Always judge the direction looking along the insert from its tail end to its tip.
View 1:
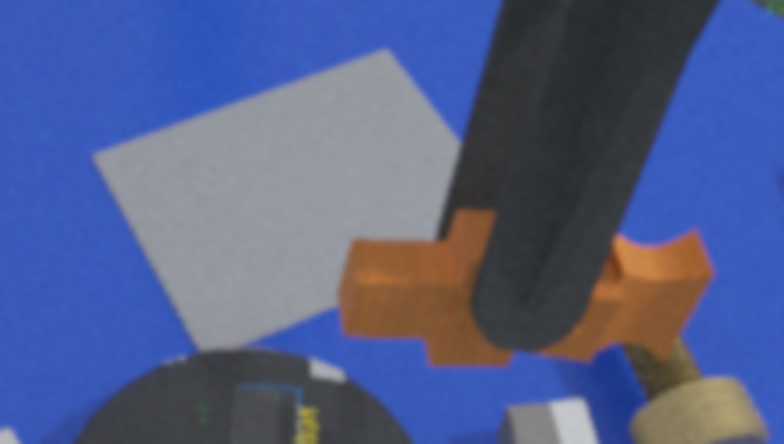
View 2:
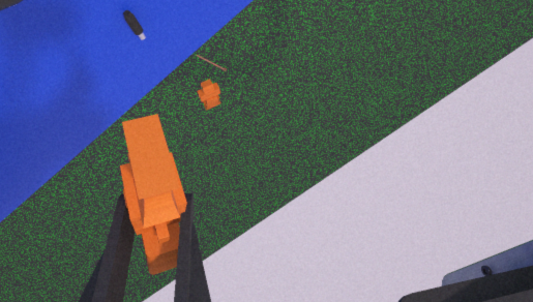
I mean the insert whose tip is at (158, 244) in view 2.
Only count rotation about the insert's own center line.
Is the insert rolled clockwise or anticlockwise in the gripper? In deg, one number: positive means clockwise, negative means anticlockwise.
-19
